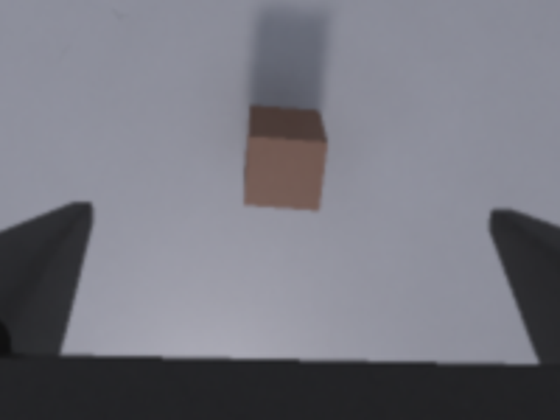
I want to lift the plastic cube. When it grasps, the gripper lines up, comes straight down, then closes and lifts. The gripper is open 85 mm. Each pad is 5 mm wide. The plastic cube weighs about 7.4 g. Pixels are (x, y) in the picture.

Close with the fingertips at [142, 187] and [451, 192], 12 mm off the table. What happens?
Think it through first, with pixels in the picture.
Way in: clear.
The fingers overlap it by 8 mm from their tips.
Width at the pads: 19 mm
Once gripped, the pads press on it head-on.
Weight: about 7.4 g
Center of mass: [283, 156], 9 mm horizontally from the middle of where it's gripped
The pads can hold that.
Answer: It's held firmly, and lifts cleanly.
